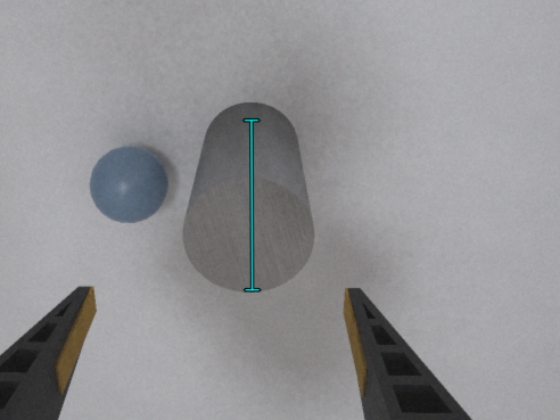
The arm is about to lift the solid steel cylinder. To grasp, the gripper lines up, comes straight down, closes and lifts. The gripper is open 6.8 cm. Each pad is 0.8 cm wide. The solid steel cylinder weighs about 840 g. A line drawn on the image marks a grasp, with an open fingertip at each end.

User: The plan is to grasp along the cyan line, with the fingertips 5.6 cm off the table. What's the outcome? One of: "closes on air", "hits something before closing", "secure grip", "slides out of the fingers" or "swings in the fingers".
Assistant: secure grip
